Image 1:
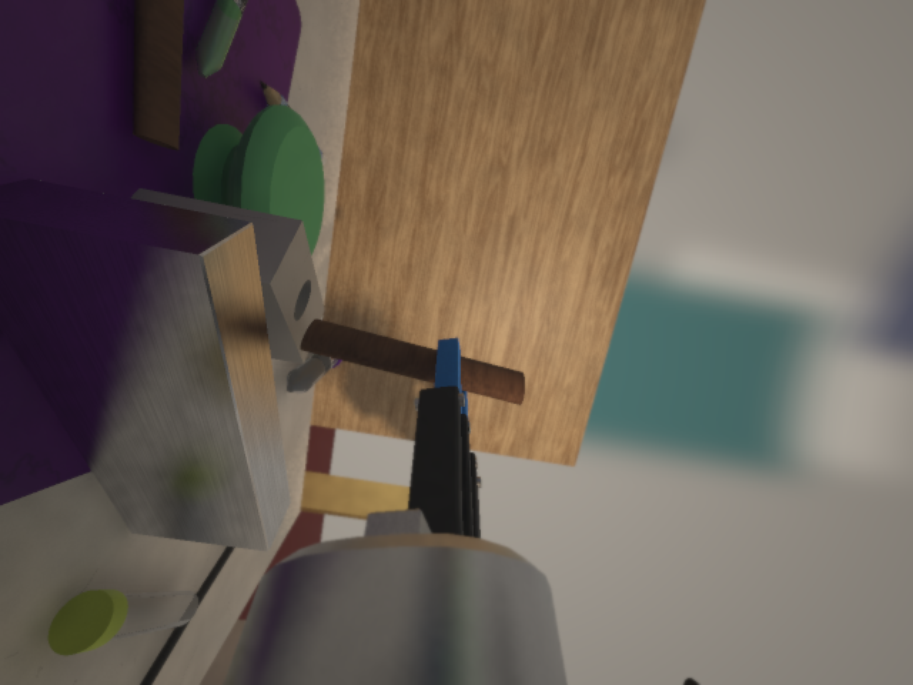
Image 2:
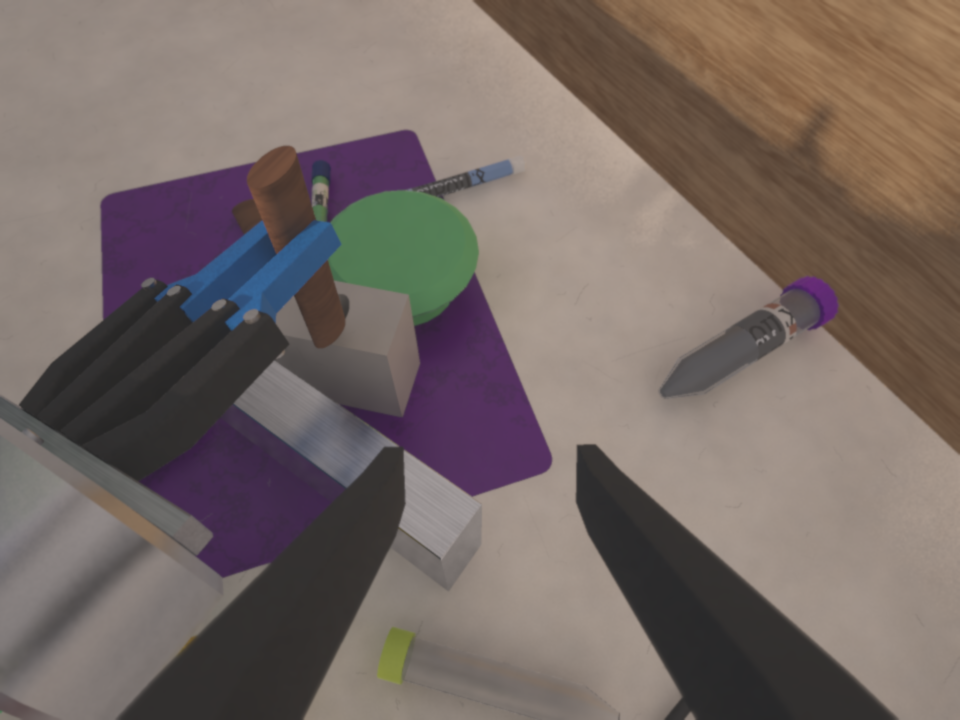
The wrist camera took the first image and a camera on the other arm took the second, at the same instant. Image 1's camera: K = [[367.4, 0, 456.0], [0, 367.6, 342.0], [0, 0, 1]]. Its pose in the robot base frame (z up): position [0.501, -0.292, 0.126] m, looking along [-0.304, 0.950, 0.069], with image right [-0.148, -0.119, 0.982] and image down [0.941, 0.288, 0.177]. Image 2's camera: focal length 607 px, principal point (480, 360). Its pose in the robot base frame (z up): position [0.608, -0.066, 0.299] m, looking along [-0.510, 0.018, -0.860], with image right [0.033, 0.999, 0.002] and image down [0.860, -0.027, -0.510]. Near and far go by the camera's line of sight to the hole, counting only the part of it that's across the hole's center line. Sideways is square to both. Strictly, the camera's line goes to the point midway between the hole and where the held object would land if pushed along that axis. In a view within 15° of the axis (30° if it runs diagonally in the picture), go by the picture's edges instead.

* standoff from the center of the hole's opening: 6.8 mm
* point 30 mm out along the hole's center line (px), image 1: (368, 311)

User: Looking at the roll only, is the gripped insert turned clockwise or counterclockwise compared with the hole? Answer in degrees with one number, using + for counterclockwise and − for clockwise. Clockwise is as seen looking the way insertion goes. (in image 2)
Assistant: -17

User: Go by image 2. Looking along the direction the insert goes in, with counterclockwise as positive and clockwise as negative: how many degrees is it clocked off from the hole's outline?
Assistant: -17°

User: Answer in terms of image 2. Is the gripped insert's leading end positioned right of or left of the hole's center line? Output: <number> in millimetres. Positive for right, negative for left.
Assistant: -5.0

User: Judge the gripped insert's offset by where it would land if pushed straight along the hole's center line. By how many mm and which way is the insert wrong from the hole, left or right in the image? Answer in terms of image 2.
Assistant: 5.0 mm left

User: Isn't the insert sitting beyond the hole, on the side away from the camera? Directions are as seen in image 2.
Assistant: No

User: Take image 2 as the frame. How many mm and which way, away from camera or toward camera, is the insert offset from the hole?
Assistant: 14.5 mm toward the camera.
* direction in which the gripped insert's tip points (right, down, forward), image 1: [-0.96, -0.25, -0.09]
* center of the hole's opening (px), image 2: (334, 312)
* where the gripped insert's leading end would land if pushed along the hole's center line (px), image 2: (333, 339)
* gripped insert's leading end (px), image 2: (329, 331)
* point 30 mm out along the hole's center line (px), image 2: (320, 271)
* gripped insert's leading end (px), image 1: (309, 334)

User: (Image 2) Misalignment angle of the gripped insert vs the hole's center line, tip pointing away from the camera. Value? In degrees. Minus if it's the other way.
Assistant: 5

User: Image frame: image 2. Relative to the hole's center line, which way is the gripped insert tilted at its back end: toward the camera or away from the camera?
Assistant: toward
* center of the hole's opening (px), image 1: (303, 299)

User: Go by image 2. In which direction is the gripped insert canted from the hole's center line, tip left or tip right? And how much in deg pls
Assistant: left, 1°
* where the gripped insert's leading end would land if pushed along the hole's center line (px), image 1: (294, 331)
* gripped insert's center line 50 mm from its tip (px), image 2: (306, 265)
